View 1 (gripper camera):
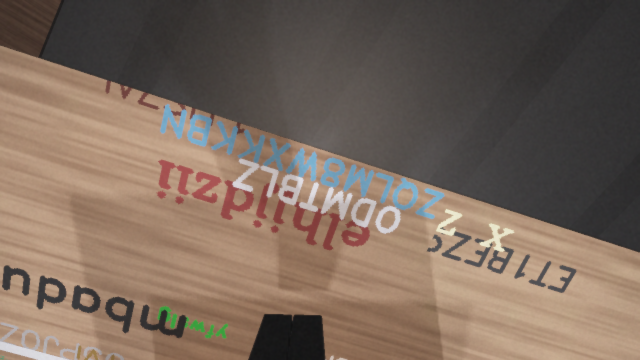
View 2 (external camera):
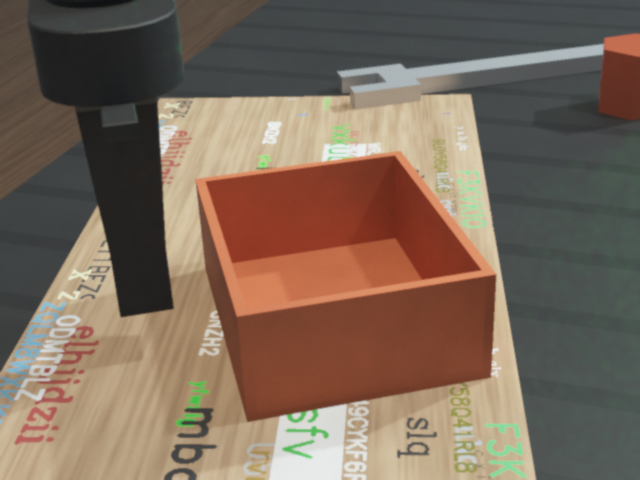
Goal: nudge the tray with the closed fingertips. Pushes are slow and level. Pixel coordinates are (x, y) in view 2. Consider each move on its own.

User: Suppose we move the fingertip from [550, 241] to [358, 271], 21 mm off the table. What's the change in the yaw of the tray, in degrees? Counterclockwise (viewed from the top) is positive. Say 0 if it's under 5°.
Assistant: 0

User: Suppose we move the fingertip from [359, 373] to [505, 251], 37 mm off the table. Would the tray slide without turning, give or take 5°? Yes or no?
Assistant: No

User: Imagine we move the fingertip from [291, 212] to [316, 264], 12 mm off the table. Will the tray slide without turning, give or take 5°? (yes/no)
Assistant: yes

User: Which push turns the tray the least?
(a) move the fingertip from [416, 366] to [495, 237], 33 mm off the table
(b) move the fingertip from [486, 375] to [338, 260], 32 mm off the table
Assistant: (b)

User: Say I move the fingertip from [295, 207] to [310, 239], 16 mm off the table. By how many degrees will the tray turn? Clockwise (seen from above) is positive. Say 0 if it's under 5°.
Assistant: 0

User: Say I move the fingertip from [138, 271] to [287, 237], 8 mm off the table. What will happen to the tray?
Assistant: It slides, and turns clockwise by about 30° (seen from above).
